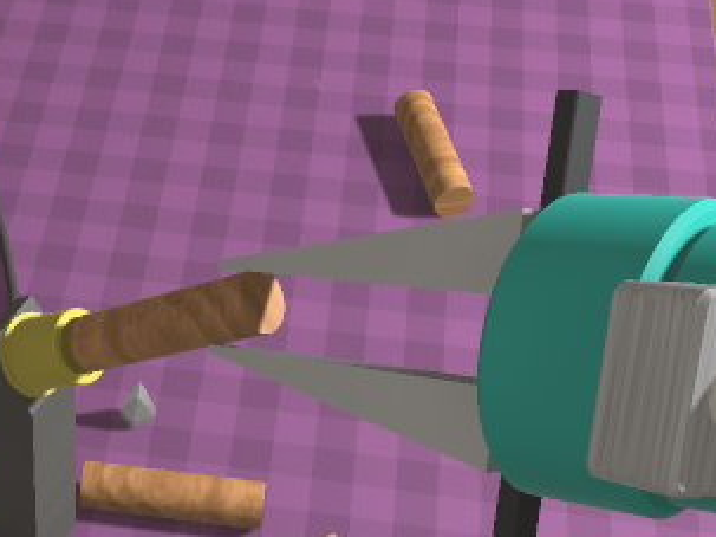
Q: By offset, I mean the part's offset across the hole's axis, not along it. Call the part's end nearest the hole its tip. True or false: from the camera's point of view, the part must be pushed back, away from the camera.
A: True

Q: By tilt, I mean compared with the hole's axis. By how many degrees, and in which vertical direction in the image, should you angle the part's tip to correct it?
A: 2.4° up

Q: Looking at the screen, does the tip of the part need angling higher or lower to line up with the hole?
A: Higher
